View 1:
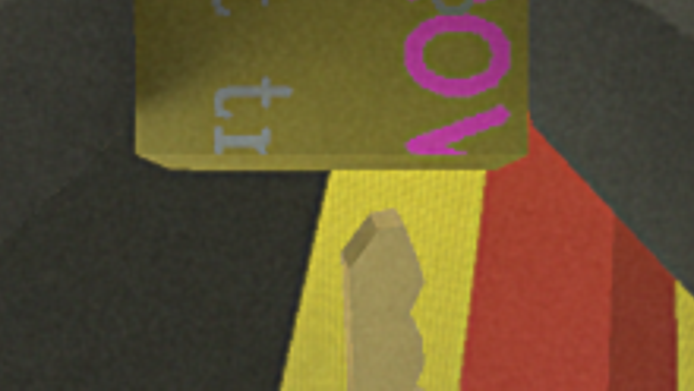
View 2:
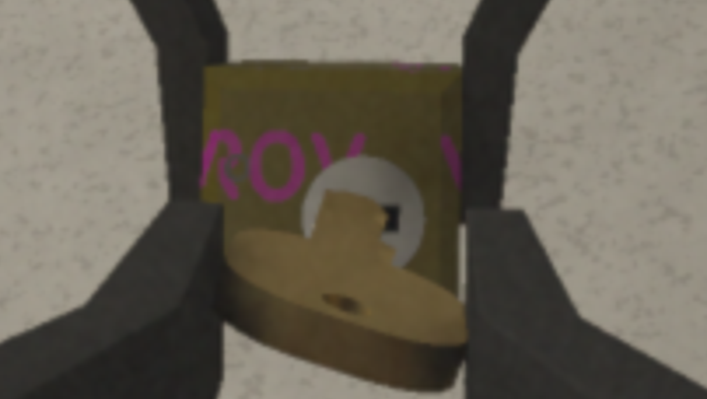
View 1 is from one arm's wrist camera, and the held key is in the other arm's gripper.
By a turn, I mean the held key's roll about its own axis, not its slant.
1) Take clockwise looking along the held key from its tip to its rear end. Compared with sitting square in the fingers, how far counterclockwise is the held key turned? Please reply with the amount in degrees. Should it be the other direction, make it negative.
16.9
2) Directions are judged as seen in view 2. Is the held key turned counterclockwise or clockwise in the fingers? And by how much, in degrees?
16.9 degrees clockwise
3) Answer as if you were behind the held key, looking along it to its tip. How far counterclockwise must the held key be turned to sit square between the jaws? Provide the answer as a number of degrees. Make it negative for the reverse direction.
16.9
